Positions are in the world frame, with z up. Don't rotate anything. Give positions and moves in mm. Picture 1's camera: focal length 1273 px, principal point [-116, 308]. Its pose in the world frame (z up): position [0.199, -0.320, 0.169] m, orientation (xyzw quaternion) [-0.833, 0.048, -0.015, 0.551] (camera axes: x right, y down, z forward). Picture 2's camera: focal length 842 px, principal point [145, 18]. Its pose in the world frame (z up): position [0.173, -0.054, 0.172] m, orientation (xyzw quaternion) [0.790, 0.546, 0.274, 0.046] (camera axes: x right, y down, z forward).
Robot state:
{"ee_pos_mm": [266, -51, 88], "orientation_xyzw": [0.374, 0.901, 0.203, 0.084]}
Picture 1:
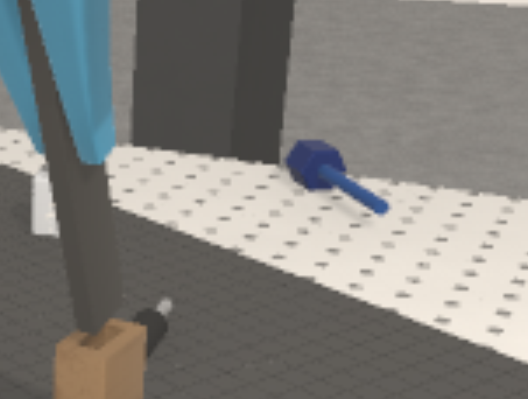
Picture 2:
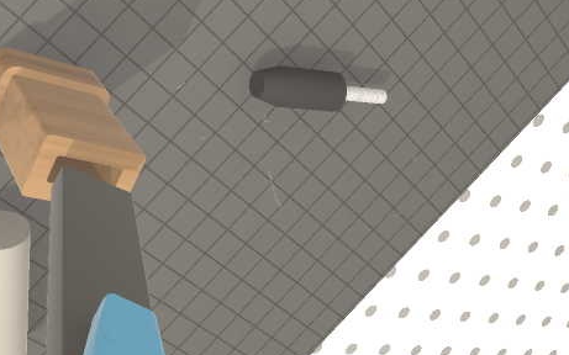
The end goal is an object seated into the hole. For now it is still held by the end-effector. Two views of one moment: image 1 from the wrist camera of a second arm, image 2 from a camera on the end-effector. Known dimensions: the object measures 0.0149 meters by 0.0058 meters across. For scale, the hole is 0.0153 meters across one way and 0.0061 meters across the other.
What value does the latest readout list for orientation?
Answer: [0.374, 0.901, 0.203, 0.084]

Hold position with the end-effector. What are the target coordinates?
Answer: [266, -51, 88]
